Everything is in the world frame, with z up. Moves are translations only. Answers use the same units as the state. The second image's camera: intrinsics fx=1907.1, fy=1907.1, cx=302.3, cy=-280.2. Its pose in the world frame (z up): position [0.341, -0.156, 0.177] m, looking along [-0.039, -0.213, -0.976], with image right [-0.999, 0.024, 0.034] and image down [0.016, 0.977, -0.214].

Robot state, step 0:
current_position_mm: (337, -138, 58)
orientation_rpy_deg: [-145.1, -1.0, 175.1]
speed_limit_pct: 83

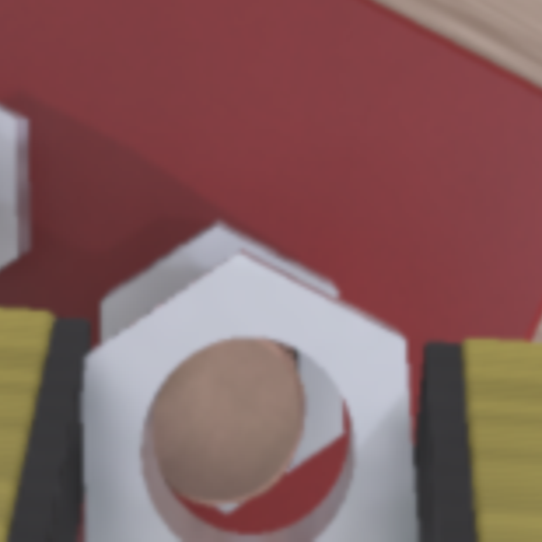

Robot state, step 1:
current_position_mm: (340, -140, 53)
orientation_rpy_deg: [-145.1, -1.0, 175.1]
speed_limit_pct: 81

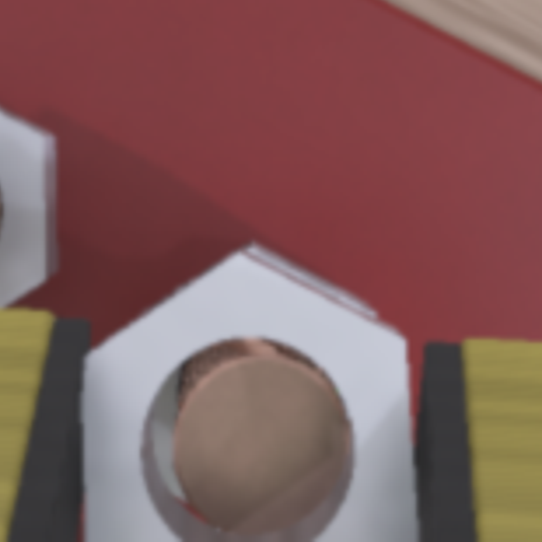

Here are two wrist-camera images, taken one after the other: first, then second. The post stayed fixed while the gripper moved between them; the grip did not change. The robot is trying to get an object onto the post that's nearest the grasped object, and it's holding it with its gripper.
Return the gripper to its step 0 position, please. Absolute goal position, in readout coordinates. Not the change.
(337, -138, 58)

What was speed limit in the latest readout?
81%

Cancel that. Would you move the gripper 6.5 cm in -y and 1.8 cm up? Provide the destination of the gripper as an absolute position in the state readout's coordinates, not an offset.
(340, -205, 71)
